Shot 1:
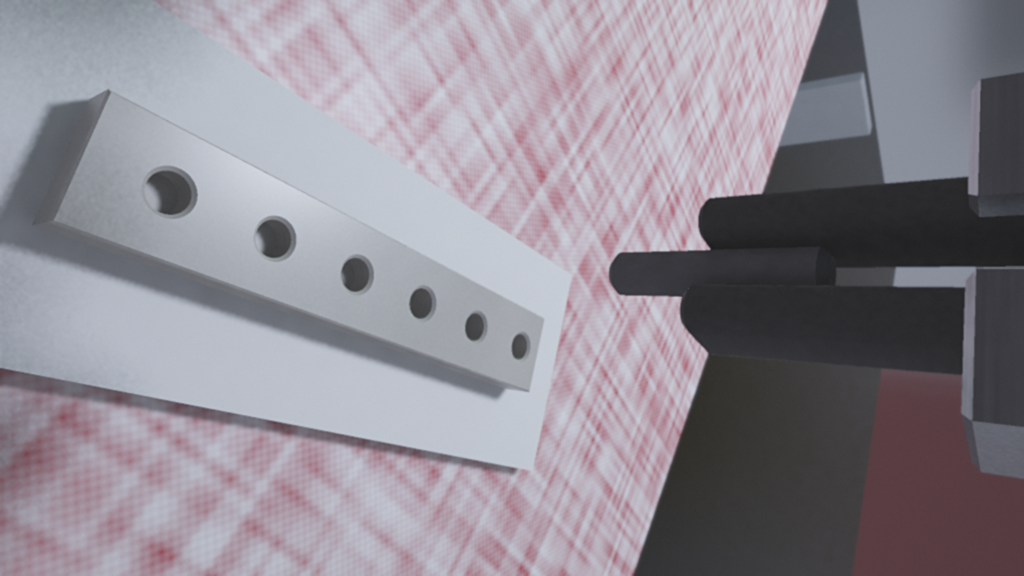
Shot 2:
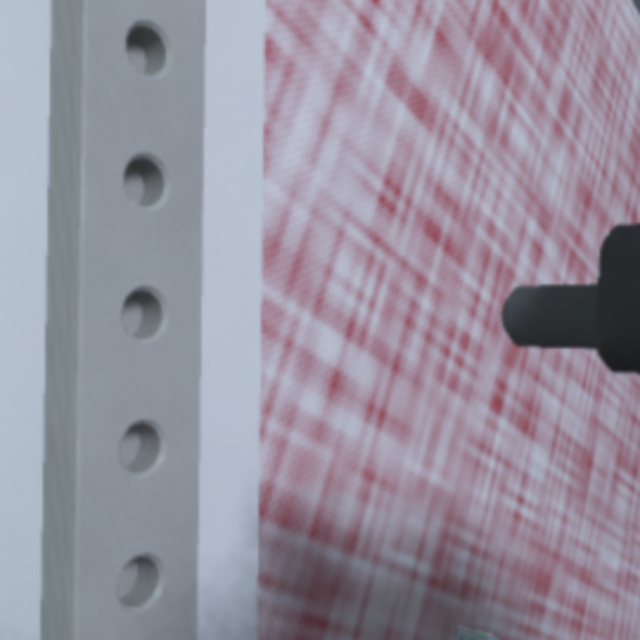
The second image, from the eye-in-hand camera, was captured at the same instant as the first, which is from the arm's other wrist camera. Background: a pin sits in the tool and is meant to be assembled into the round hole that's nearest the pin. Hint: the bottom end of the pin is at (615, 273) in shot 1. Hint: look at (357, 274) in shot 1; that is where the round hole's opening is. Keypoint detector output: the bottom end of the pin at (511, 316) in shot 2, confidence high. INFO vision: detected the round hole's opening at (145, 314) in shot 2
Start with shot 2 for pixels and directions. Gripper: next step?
It's lined up and straight, so guide it straight in.
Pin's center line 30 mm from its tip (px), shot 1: (782, 273)
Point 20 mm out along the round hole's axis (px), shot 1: (406, 274)
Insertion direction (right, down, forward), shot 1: [-0.77, 0.00, 0.63]
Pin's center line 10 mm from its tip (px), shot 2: (581, 316)
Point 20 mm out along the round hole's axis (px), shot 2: (215, 315)
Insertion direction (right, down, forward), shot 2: [-0.77, 0.00, 0.64]
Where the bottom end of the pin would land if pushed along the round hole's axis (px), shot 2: (145, 314)
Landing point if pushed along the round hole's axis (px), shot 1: (357, 274)

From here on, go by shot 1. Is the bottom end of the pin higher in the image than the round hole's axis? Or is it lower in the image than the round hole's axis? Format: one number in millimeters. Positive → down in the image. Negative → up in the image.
0
